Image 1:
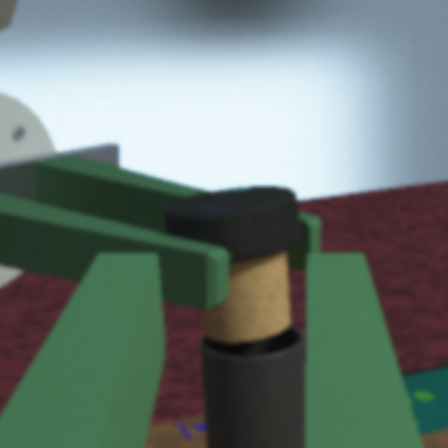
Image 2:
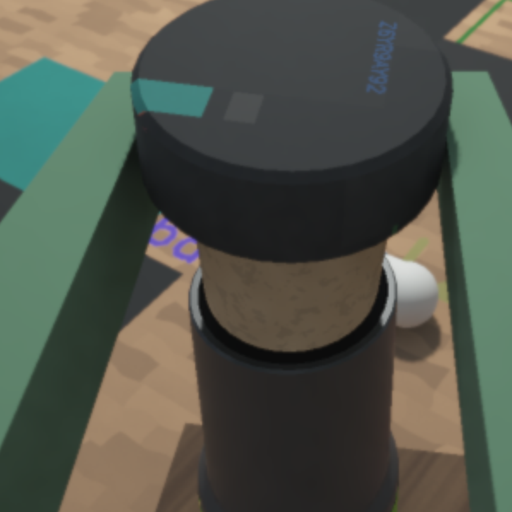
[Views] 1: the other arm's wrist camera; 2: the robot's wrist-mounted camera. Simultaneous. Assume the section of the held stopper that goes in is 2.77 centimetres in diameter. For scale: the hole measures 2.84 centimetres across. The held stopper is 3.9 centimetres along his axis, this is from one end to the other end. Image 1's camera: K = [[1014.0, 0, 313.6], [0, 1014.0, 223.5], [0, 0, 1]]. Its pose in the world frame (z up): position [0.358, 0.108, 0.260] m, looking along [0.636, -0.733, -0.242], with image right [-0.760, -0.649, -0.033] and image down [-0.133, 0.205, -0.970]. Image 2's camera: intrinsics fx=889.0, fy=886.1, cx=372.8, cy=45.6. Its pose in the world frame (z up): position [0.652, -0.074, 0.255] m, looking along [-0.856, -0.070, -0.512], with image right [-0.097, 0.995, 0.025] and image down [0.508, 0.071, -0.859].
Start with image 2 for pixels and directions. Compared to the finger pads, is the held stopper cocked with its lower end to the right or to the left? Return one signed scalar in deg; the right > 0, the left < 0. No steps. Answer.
-3
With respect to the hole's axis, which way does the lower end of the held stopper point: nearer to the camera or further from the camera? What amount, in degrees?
Further, 5°
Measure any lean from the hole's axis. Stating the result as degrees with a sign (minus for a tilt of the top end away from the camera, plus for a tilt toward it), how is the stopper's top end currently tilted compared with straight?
+5°
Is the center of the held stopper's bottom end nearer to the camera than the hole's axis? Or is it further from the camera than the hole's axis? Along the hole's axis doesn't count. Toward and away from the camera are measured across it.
Nearer
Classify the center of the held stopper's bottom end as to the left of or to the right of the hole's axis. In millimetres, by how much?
Left, 0.2 mm
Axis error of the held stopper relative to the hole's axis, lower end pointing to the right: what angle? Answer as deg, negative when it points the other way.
-2
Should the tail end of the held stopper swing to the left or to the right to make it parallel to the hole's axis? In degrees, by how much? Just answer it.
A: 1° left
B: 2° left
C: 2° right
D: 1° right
B
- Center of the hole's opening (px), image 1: (252, 338)
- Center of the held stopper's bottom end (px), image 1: (248, 326)
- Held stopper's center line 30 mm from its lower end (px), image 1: (234, 228)
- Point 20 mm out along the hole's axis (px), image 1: (249, 273)
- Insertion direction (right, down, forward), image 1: [0.03, 0.97, 0.24]
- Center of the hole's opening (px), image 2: (293, 286)
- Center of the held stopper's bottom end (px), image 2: (292, 277)
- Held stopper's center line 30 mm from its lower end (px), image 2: (294, 120)
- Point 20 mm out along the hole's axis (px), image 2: (290, 182)
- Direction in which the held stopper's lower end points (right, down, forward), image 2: [-0.06, 0.81, 0.58]
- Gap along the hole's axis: 3.5 mm
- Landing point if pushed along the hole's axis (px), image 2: (292, 294)
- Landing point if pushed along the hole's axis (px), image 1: (248, 337)
